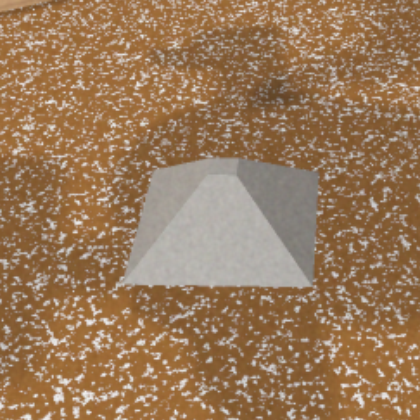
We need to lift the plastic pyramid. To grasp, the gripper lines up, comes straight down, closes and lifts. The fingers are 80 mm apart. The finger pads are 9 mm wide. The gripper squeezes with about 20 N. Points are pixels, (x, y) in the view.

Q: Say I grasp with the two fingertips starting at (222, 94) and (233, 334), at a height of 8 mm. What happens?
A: It slips out of the fingers as they lift.
